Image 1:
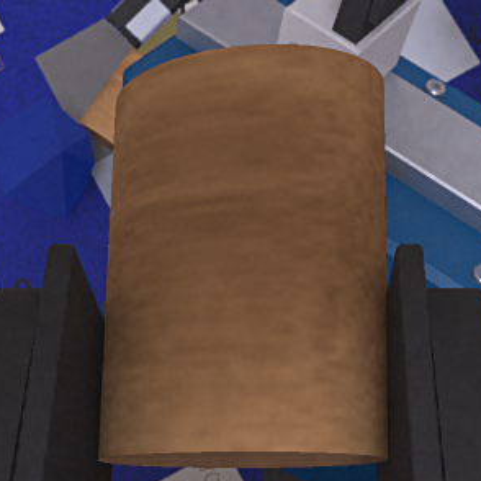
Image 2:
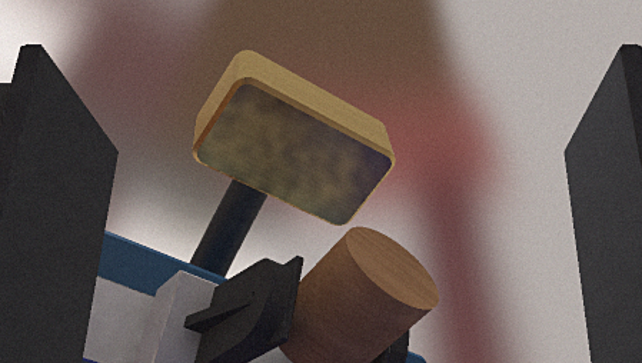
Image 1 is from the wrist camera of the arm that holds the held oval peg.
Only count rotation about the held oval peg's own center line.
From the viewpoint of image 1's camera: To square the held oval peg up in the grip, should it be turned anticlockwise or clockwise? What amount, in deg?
19° clockwise

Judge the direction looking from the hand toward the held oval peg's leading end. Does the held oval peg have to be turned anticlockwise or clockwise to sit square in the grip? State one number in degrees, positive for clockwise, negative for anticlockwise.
19

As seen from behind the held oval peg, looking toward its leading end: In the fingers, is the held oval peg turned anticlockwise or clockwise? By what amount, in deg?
19° anticlockwise
